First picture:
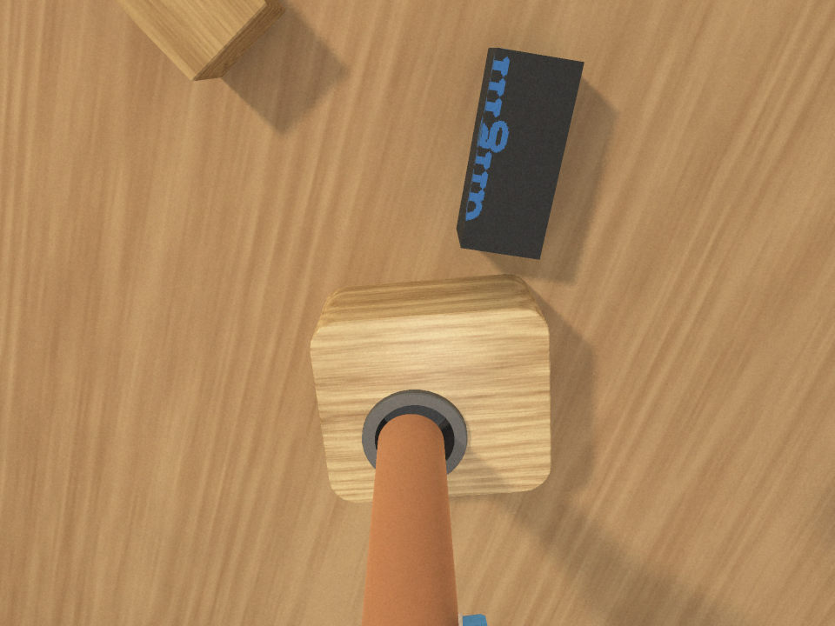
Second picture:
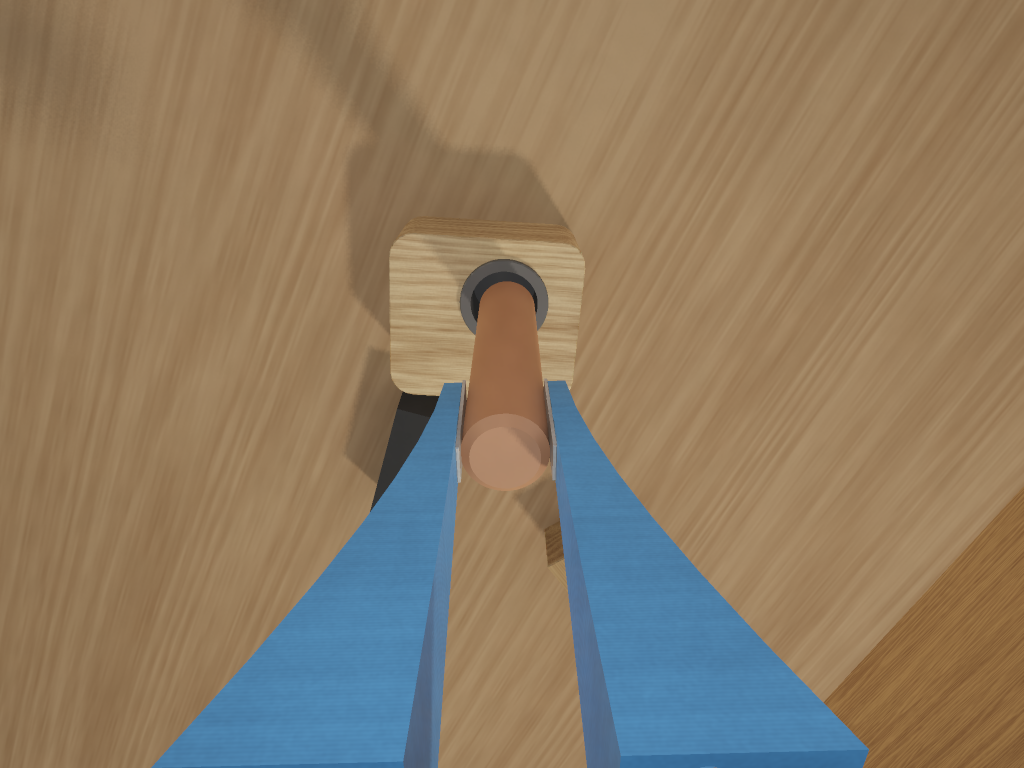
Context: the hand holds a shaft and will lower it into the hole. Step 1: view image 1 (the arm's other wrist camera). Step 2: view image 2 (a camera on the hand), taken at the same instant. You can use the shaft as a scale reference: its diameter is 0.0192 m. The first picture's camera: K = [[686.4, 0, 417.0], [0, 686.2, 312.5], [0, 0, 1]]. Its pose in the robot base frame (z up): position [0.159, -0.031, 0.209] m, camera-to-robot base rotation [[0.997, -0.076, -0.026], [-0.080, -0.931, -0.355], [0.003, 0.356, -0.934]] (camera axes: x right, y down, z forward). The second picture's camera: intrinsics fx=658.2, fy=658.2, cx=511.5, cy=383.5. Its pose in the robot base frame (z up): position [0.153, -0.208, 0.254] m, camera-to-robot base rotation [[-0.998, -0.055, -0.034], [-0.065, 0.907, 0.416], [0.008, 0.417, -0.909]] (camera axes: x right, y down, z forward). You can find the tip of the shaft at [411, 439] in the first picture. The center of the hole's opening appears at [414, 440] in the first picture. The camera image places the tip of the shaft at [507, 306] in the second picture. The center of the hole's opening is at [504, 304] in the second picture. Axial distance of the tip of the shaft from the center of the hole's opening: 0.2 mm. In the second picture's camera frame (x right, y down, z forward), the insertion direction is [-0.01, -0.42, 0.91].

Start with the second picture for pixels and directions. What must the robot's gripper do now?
It's lined up and straight, so slide it straight in.
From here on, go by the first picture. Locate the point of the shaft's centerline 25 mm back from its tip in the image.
[410, 489]
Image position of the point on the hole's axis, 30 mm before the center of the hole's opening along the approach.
[414, 503]
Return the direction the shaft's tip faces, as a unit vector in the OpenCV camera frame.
[-0.01, -0.35, 0.94]
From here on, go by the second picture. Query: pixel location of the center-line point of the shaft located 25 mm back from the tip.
[506, 331]
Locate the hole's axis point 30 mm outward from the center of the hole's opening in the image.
[503, 334]
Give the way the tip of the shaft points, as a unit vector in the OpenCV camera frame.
[0.00, -0.42, 0.91]
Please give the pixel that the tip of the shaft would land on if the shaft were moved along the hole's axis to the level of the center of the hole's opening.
[507, 306]
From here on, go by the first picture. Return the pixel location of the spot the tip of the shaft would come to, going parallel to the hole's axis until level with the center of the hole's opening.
[411, 439]
